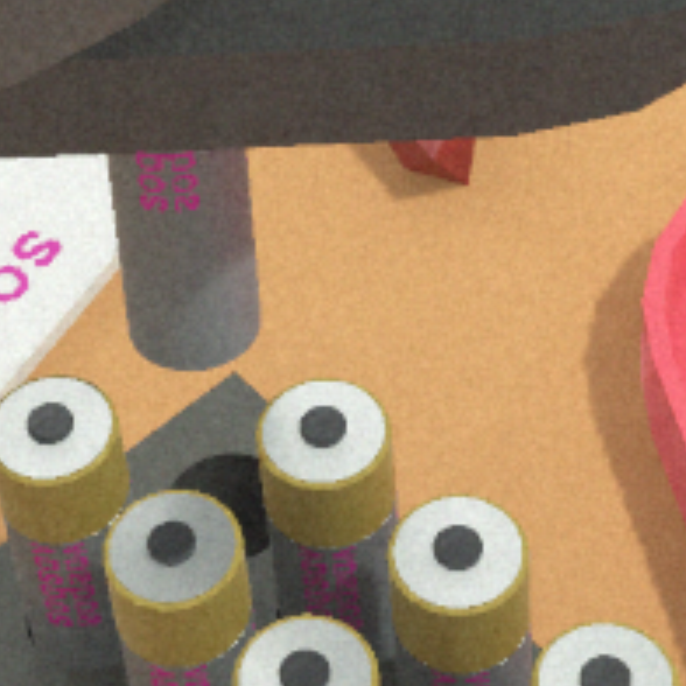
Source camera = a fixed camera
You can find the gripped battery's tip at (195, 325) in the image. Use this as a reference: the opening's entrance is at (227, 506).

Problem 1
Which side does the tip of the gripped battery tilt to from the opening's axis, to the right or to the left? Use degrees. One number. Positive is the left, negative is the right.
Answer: 2
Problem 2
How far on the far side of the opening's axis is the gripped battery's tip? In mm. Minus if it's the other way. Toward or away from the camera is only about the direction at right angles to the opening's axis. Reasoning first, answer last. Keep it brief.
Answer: Tip at (195, 325), opening at (227, 506)
Gap along the axis ≈ 39.8 mm
Pushed straight in, it lands at (227, 538)
Its miss has a component of 31.0 px nearer to the camera
Scale that way ≈ 7.18 px/mm
Offset = 31.0 / 7.18 = 4.3 mm
=> -4.3
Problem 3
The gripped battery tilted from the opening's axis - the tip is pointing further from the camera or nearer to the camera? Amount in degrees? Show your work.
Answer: If it were straight, the gripped battery would be seen about 39° from end-on
It's seen about 45° from end-on
Its upper end leans 45 - 39 = 6° further from the camera, so its tip points nearer to the camera
=> 6 deg nearer
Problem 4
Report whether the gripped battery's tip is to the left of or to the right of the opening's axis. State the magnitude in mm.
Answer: 0.6 mm left
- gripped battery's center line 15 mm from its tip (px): (184, 221)
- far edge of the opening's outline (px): (219, 454)
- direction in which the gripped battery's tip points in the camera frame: [0.05, 0.81, 0.58]
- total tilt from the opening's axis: 7 deg
